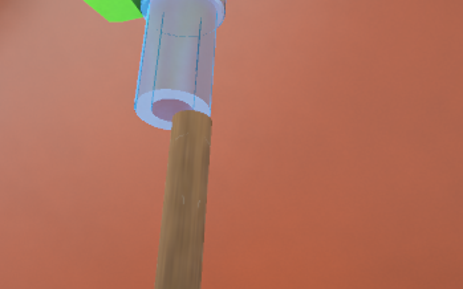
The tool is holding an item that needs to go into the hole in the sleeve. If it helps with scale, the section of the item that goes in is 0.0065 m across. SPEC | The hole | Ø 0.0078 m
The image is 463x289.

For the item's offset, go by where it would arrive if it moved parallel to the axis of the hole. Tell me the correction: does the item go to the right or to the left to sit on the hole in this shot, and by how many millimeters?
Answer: To the left, 4 millimeters
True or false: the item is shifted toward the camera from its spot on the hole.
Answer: True
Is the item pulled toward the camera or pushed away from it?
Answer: pulled
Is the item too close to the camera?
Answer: Yes.
